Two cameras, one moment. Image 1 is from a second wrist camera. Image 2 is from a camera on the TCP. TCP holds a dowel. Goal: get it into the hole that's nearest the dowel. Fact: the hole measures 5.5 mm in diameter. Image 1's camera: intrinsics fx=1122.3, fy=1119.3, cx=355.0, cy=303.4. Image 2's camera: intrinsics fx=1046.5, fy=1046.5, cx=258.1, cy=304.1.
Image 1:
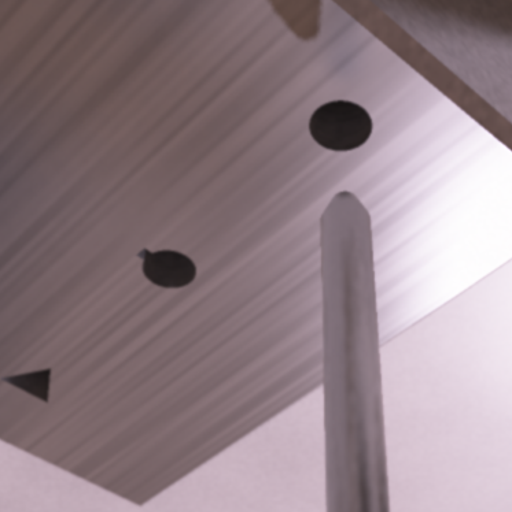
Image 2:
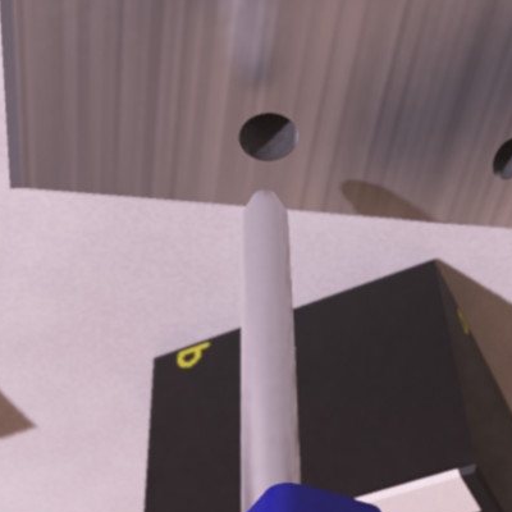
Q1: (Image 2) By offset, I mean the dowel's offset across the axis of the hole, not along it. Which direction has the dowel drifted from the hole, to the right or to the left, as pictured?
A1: It has drifted to the left.
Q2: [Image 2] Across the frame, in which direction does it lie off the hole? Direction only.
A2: left
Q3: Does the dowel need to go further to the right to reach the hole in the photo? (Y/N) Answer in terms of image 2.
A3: Y
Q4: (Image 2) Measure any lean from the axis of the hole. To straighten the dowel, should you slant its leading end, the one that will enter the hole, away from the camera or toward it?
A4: away
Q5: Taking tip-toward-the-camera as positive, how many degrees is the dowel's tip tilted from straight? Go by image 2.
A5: 2 degrees
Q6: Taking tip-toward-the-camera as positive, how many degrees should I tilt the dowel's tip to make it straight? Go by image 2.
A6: -2 degrees
